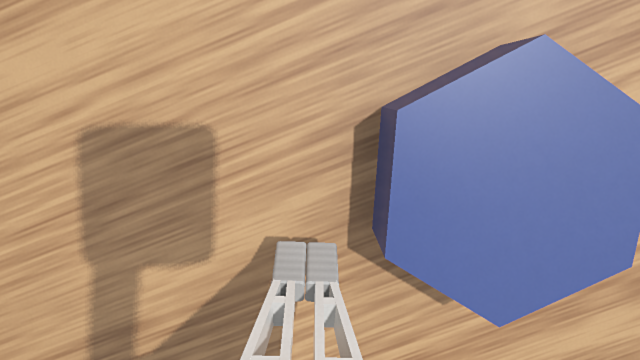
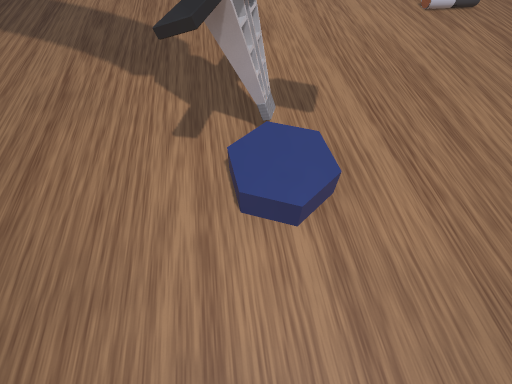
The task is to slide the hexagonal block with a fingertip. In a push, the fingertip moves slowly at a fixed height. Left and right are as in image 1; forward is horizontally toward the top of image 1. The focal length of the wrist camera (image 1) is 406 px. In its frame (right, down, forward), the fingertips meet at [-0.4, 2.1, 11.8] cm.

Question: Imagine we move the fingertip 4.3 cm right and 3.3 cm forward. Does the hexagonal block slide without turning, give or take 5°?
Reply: No.

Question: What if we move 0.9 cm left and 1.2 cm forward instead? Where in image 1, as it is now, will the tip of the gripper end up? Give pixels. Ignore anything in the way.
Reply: [276, 210]

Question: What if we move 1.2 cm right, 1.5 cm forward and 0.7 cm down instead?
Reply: [345, 195]
